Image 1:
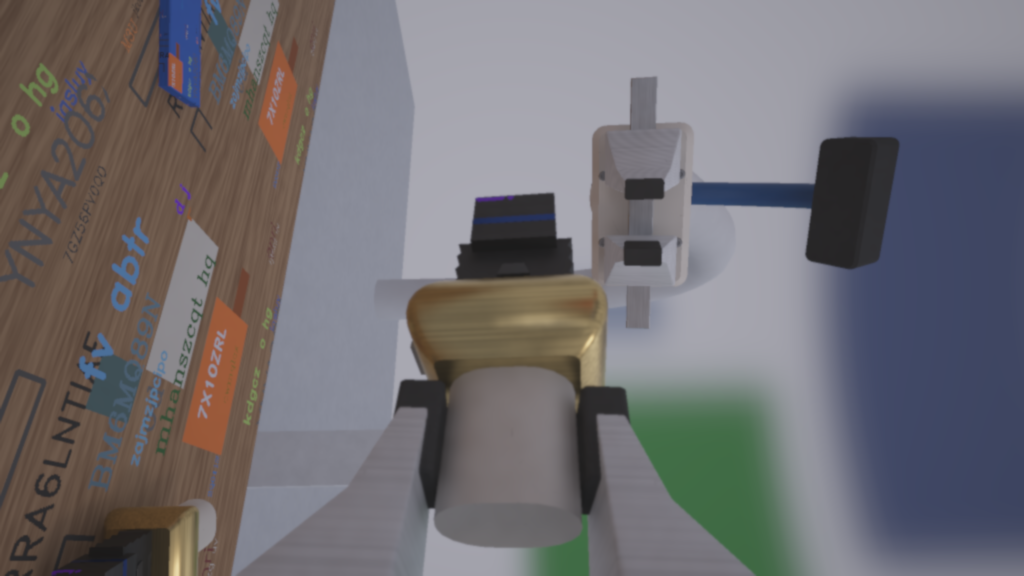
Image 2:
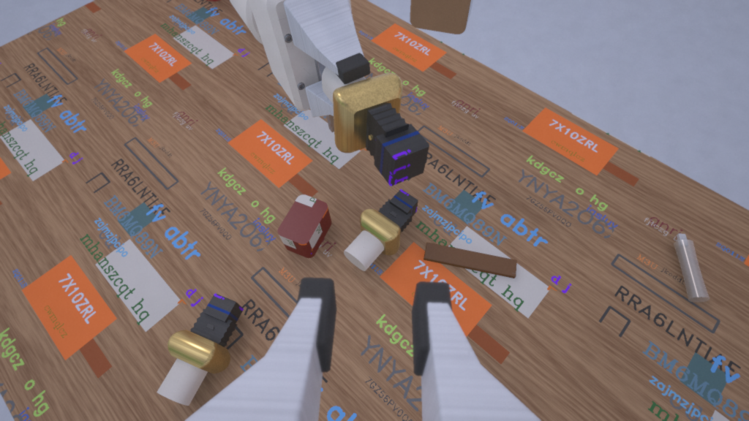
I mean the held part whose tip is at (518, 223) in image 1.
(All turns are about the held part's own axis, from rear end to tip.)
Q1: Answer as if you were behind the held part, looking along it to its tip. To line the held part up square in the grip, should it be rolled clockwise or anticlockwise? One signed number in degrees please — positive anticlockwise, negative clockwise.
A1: -7

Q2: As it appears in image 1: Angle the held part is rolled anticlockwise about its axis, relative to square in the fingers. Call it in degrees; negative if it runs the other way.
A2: 7

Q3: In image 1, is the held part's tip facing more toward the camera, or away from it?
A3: Away
